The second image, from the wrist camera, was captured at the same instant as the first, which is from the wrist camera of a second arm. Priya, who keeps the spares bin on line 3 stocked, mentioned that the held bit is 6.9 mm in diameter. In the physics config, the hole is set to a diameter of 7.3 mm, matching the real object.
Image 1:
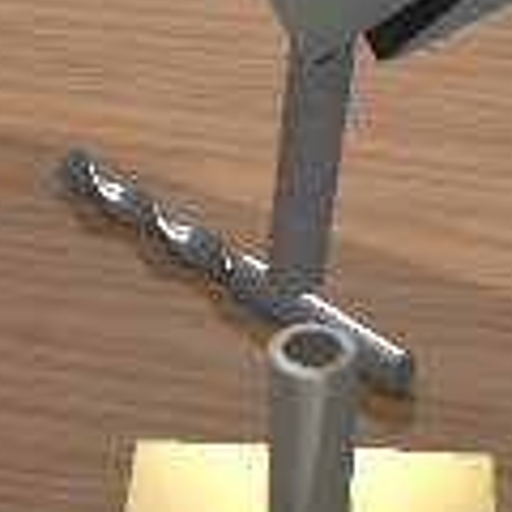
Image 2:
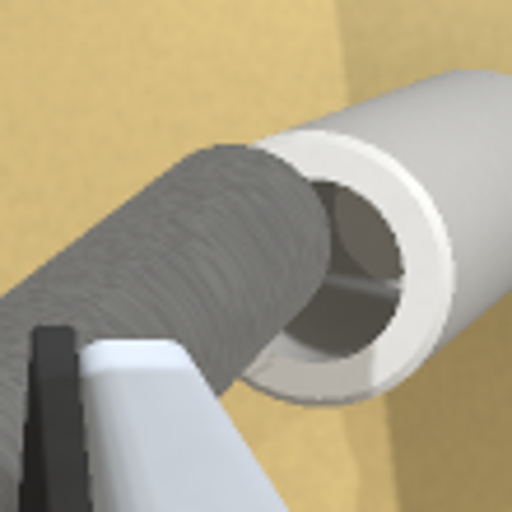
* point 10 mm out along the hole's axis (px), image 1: x=314, y=278
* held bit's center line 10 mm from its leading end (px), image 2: x=167, y=299
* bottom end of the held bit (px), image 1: x=293, y=281
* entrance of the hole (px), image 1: x=312, y=348
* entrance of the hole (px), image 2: x=311, y=270
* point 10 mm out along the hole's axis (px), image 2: x=248, y=306
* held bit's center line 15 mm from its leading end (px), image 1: x=307, y=173

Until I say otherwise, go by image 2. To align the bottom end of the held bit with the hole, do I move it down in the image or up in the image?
down
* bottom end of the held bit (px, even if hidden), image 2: x=241, y=232

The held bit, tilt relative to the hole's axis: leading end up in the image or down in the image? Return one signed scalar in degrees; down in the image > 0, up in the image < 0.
-6

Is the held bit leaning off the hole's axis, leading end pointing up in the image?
yes
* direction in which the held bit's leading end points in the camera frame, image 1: [-0.12, 0.65, 0.75]
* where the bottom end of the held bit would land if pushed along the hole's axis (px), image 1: x=293, y=342
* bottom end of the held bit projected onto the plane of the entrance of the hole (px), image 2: x=297, y=205
